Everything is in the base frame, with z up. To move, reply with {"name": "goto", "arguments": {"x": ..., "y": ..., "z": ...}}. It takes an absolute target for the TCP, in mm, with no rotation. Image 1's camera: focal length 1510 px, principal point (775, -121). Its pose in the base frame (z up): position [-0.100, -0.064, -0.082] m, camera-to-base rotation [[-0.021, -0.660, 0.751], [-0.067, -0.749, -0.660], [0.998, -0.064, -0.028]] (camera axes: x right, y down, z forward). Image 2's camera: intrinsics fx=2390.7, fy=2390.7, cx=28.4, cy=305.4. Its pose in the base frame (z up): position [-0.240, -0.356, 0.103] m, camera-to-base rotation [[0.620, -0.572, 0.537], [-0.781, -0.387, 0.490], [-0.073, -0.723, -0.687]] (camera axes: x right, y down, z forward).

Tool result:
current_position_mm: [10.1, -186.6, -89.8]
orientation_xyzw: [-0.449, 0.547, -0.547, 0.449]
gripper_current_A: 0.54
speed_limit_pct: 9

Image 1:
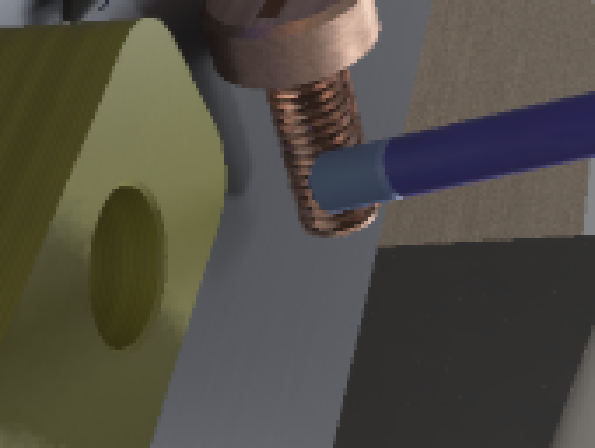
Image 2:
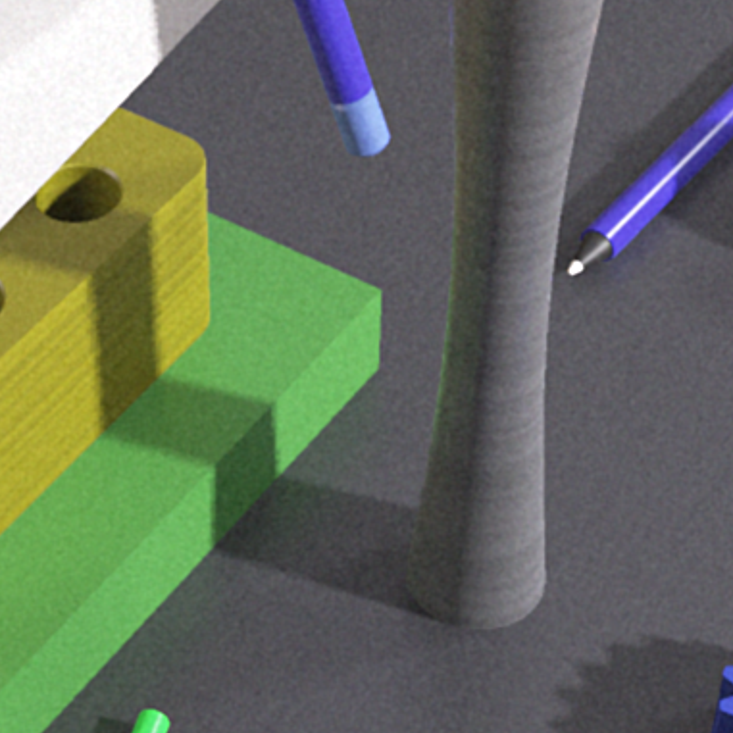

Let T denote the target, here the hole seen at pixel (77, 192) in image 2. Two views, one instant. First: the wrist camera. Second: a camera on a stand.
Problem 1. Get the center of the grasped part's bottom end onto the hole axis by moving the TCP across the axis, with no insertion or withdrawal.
{"name": "goto", "arguments": {"x": -23.3, "y": -153.9, "z": -89.8}}

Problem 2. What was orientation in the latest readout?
[-0.449, 0.547, -0.547, 0.449]
